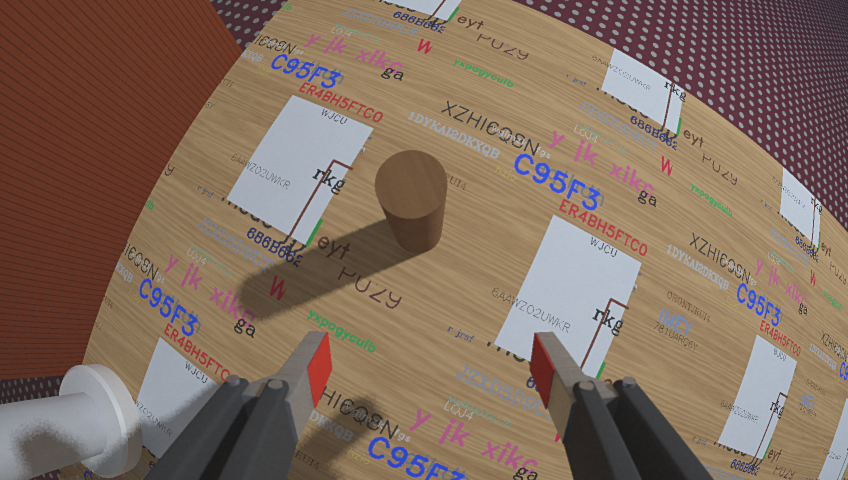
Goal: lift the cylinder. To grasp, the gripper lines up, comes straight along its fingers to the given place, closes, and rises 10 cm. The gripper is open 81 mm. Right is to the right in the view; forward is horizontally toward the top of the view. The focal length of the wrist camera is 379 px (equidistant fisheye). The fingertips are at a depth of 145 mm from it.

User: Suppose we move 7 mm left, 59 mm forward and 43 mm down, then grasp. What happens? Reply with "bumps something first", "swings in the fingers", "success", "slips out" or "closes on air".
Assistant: success

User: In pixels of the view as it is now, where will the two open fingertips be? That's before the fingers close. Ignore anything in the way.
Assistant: [342, 231] and [494, 231]
